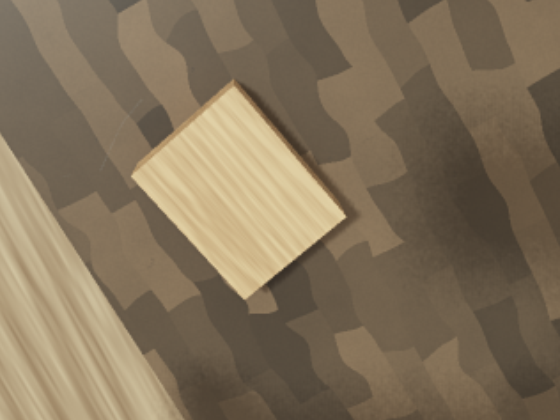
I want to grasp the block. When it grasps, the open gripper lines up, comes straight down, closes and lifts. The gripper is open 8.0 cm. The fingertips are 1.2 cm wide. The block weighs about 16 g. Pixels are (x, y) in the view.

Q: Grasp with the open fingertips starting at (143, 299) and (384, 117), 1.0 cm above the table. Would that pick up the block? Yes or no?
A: Yes
